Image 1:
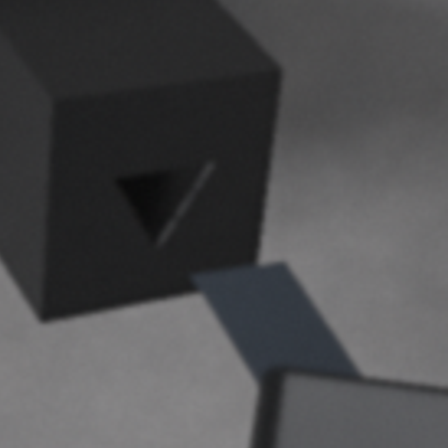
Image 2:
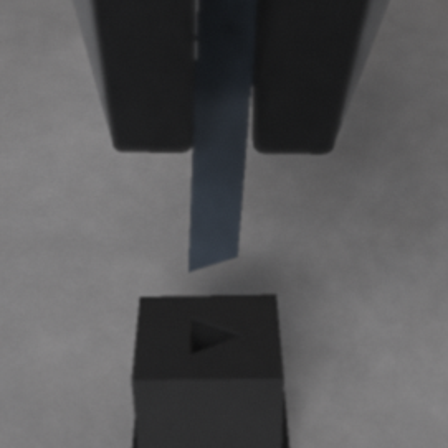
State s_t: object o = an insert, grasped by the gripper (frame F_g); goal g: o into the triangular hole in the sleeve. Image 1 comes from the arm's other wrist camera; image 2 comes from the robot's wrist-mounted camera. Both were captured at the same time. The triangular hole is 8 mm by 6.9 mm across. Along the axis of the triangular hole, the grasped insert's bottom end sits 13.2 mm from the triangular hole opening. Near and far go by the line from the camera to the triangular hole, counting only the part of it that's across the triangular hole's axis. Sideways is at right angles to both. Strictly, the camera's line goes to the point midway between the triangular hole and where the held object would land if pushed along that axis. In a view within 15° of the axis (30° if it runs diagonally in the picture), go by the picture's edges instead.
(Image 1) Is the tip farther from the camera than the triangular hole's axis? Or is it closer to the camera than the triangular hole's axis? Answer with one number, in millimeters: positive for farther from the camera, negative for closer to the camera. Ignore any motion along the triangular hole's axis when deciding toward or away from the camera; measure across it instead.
-0.1
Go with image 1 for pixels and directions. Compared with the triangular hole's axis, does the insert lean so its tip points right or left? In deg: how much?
right, 4°
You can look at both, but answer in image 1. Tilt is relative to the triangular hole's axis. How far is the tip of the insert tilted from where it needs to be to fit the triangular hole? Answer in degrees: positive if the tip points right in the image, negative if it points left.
+4°
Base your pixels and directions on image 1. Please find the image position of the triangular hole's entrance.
x=161, y=197
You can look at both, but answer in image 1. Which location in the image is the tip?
x=234, y=291
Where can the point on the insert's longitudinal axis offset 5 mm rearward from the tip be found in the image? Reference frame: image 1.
x=261, y=334
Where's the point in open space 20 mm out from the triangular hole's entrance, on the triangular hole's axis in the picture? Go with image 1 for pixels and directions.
x=276, y=344
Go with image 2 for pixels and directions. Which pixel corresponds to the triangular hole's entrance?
x=207, y=335
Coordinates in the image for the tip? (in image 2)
x=205, y=256
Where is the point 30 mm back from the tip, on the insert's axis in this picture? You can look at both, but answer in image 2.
x=216, y=30
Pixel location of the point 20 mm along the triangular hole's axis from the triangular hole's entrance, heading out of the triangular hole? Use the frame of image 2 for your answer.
x=204, y=210
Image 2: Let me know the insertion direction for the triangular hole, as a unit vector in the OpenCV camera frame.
[0.04, 0.76, 0.65]
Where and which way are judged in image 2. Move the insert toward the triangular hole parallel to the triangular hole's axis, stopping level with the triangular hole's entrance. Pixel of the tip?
x=207, y=335
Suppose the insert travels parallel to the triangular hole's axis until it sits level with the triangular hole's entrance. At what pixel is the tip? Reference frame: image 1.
x=160, y=196
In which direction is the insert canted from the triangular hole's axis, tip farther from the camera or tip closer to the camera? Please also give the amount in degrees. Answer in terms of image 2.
farther, 2°
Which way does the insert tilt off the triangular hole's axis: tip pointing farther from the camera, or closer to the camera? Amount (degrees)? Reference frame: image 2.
farther, 2°
